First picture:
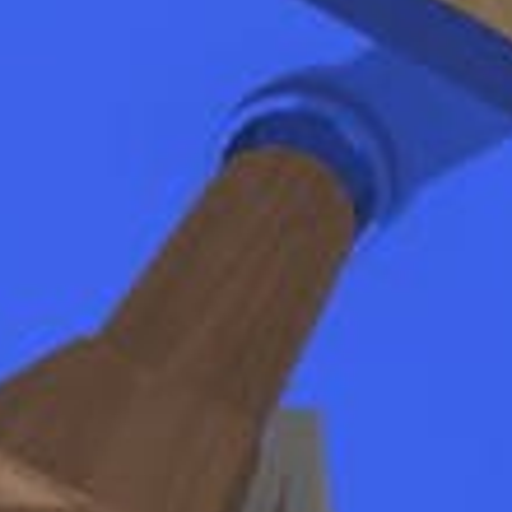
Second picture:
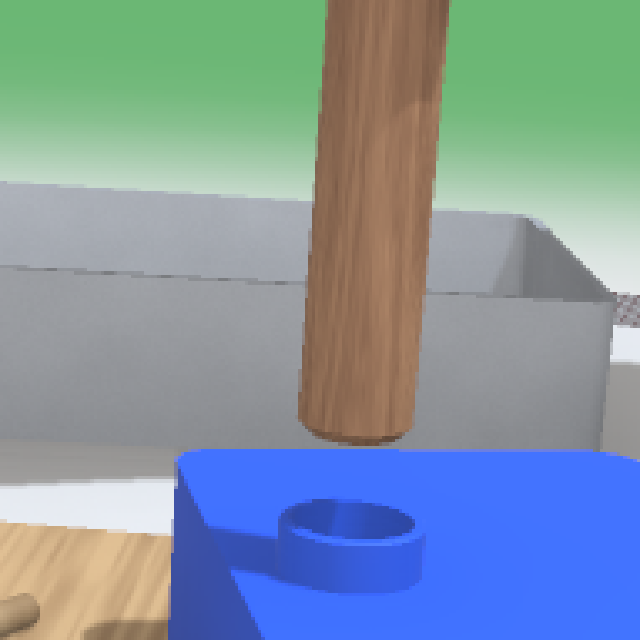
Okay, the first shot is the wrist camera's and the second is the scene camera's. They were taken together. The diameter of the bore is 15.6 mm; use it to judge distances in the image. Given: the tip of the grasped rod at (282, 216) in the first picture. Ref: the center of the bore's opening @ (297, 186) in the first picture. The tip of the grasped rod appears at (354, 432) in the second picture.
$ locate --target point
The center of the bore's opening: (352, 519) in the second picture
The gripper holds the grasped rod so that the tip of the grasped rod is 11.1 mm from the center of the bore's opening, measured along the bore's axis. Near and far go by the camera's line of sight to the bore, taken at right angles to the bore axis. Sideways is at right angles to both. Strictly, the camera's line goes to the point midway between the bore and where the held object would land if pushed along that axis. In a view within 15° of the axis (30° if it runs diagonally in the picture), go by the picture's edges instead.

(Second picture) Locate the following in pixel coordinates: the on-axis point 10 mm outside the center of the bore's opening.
(358, 442)
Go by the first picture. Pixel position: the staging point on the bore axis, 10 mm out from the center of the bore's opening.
(279, 216)
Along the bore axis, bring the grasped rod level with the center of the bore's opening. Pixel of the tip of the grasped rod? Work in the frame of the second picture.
(347, 519)
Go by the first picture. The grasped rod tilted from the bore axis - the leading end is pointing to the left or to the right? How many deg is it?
0°
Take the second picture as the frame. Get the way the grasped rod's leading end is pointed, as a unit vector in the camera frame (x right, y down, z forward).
[-0.08, 0.96, 0.26]
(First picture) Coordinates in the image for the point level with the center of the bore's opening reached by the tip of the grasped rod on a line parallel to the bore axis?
(301, 182)
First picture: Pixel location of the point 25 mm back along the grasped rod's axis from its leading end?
(228, 305)
